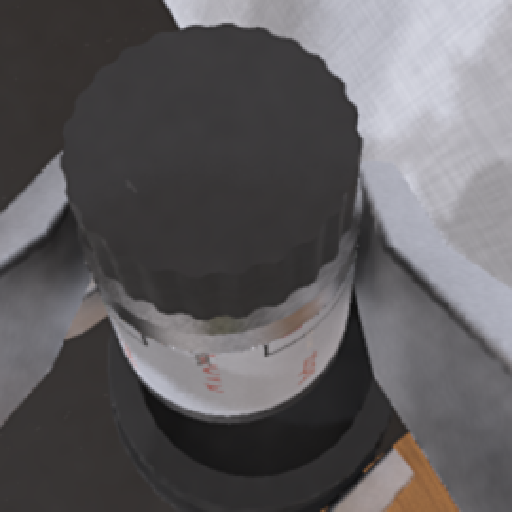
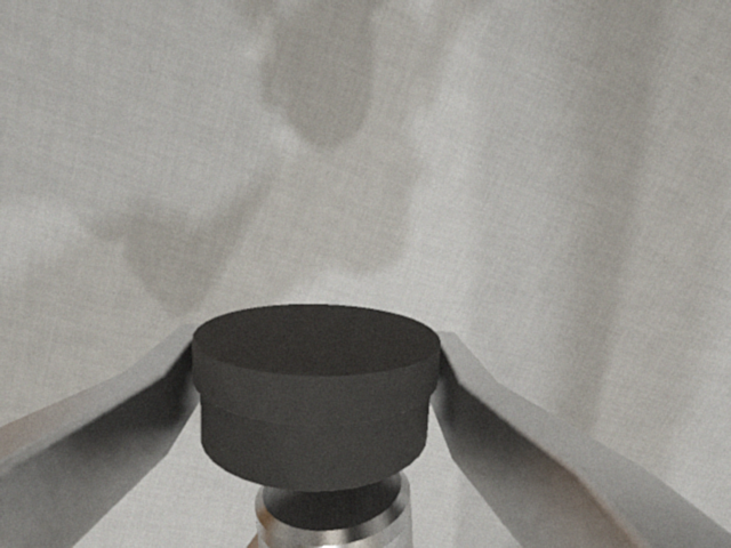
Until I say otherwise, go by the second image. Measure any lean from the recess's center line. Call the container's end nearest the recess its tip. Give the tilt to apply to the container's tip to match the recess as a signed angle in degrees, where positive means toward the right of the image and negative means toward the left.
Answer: +6°
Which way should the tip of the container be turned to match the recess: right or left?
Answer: Right
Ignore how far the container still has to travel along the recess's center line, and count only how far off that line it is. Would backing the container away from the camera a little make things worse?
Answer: No
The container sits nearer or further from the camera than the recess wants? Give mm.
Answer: Nearer, 1.6 mm.
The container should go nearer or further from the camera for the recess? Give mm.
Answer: Further, 1.6 mm.
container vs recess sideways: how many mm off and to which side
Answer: 4.3 mm, right
